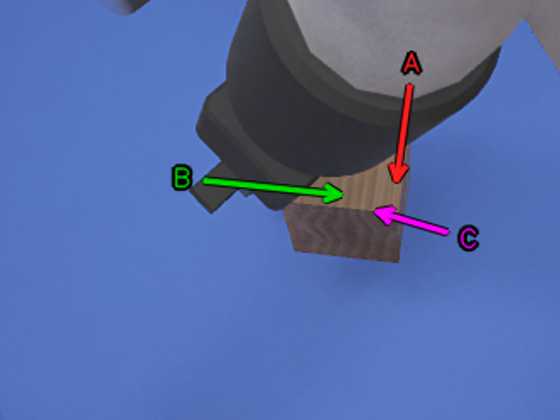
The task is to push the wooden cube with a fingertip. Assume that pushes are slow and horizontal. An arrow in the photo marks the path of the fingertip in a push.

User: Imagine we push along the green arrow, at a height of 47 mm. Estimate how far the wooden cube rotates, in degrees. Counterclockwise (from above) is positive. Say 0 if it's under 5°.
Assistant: 40
